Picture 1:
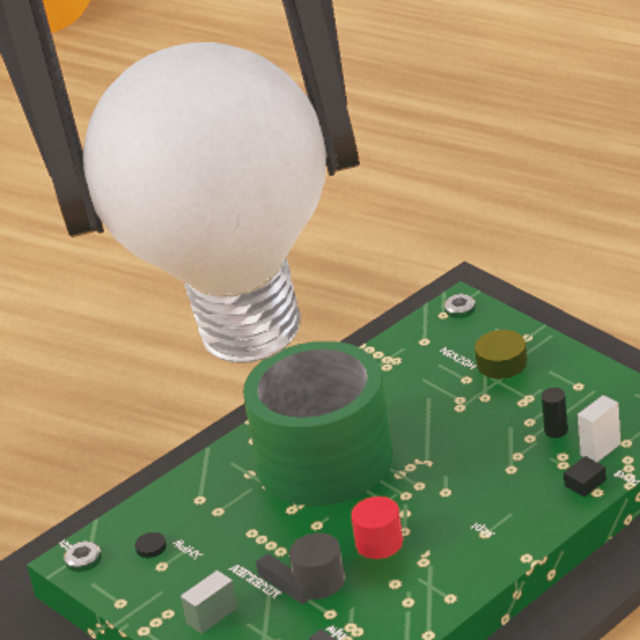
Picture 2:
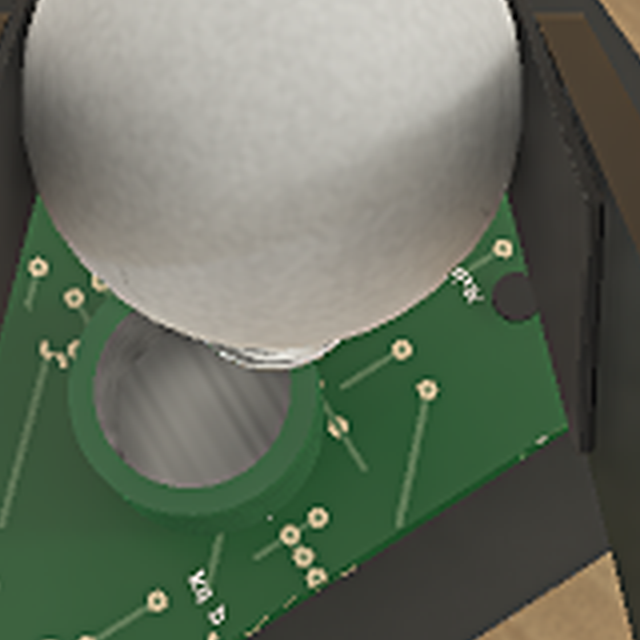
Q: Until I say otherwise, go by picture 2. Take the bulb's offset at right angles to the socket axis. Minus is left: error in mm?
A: 7 mm

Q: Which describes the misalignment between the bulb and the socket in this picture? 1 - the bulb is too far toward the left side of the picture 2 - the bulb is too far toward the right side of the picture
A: 2

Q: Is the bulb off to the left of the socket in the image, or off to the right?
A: It's off to the right.

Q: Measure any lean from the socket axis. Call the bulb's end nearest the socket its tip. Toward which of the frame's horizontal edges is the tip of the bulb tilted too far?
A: Toward the bottom edge

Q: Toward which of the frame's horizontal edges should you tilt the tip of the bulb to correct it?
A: Toward the top edge

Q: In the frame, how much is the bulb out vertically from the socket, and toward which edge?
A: 5 mm, toward the top edge

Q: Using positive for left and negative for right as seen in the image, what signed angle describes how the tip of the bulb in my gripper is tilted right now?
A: 4°
